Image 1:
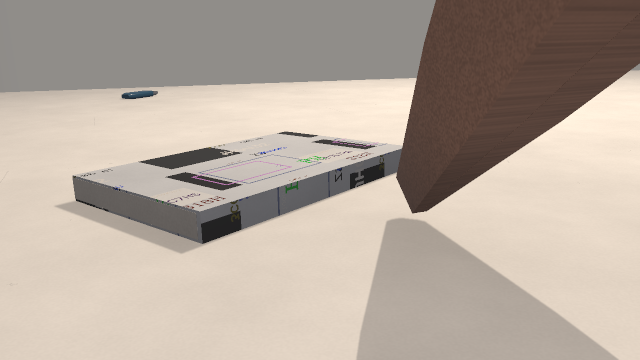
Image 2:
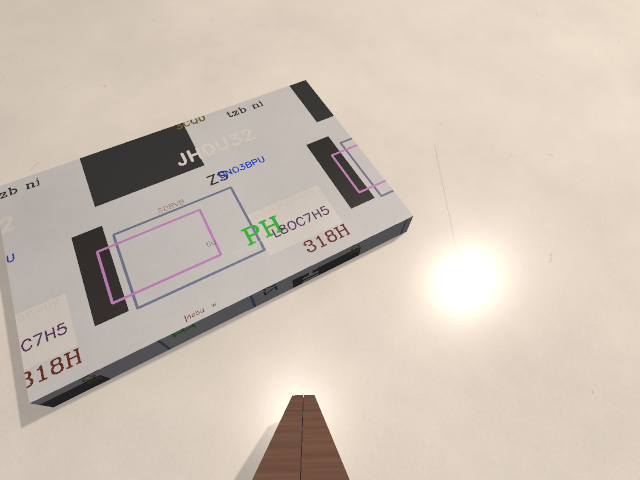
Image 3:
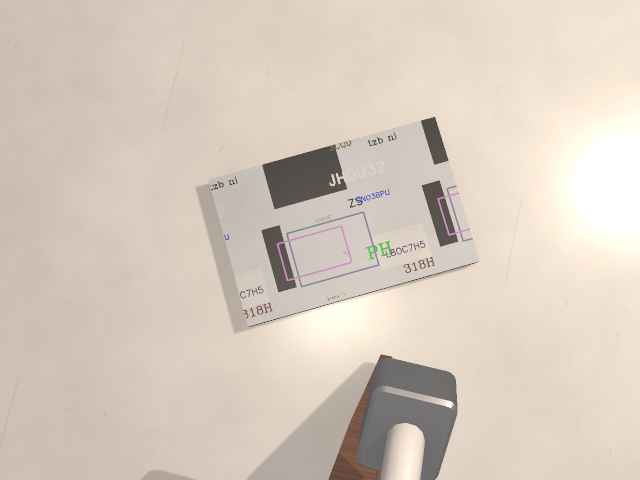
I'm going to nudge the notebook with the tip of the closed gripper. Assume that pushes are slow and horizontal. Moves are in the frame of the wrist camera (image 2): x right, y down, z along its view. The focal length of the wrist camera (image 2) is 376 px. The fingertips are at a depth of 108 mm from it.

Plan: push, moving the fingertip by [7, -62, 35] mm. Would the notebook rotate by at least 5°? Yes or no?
Yes
